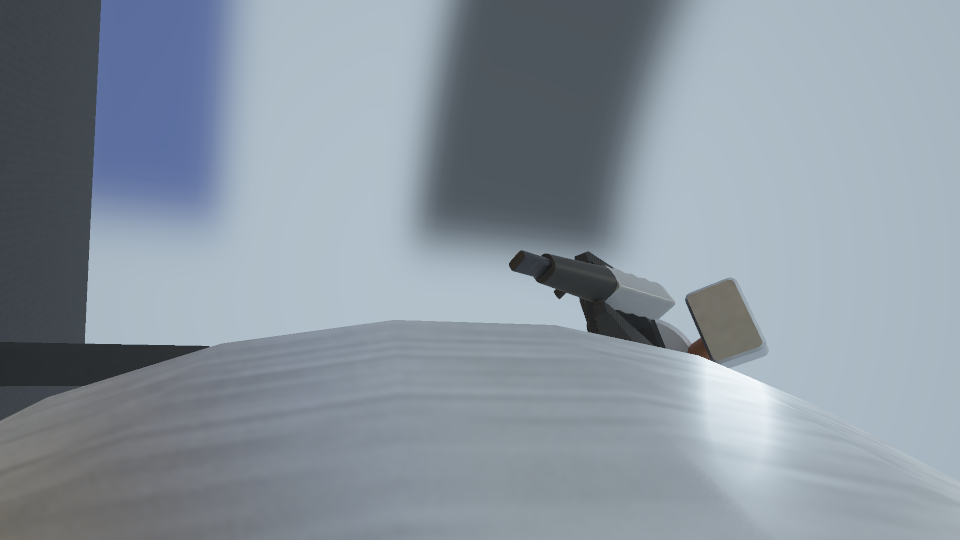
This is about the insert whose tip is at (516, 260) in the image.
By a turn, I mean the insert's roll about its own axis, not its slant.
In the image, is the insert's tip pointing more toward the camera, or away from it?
Toward

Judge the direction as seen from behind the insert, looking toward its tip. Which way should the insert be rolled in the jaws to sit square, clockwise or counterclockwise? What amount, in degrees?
16° counterclockwise

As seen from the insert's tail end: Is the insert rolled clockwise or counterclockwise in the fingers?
Clockwise
